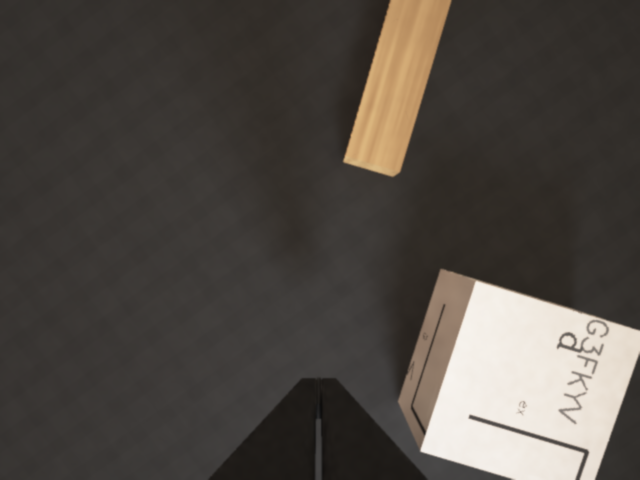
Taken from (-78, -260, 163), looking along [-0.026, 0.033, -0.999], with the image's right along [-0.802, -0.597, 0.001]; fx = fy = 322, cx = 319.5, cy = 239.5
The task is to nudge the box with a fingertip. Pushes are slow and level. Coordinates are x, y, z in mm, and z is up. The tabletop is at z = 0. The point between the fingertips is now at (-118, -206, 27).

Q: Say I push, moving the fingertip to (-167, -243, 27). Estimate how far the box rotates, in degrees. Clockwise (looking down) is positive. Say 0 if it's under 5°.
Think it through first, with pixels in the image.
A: The push goes from (318, 383) to (459, 381).
In the image, it goes mostly right.
The center of mass is at (505, 371). Projected to the push's height, it's at (517, 380).
The push's line passes through the center of mass.
Pushing right, through the center of mass, slides it with almost no turn.
Answer: 0

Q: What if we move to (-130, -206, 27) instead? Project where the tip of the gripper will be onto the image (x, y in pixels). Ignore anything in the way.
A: (339, 398)
